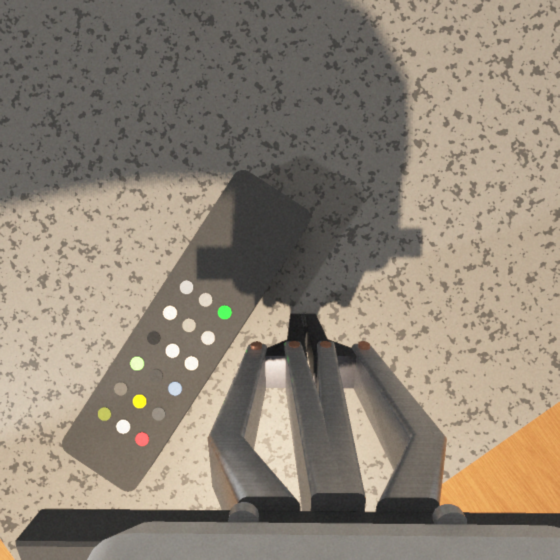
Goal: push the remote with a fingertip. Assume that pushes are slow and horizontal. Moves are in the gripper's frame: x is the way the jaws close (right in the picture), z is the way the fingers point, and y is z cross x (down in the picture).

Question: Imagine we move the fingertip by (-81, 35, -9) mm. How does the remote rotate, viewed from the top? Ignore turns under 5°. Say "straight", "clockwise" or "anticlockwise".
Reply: clockwise
